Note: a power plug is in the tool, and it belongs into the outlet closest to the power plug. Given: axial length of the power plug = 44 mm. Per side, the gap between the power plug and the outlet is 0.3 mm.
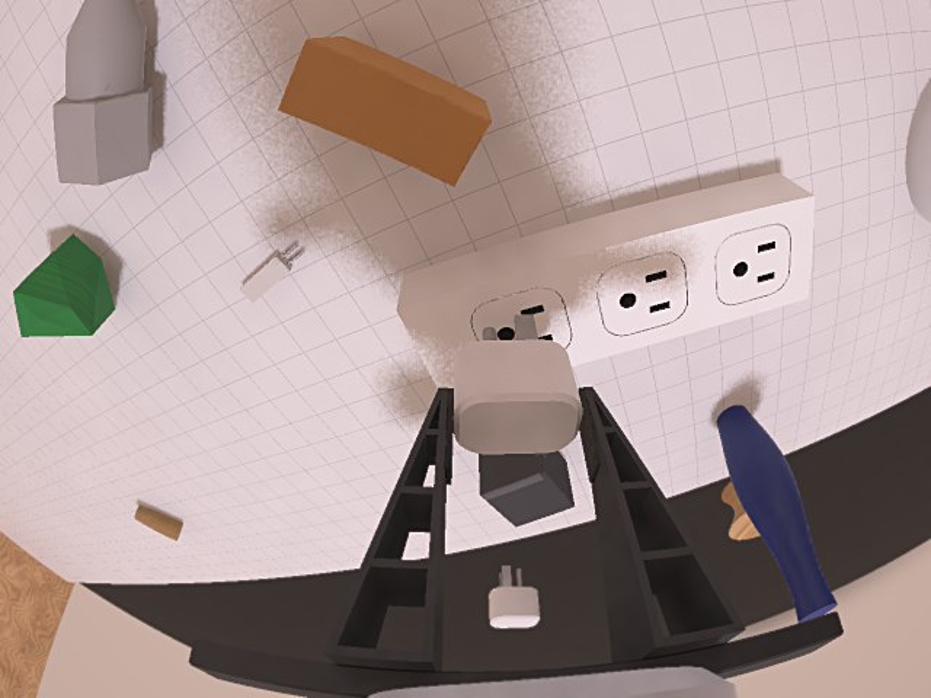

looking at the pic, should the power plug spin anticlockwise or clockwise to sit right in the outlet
anticlockwise
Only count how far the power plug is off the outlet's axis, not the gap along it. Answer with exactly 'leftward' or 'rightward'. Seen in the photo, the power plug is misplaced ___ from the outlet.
leftward
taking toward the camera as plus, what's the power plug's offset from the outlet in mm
+2 mm
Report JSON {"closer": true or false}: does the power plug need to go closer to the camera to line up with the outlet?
{"closer": false}
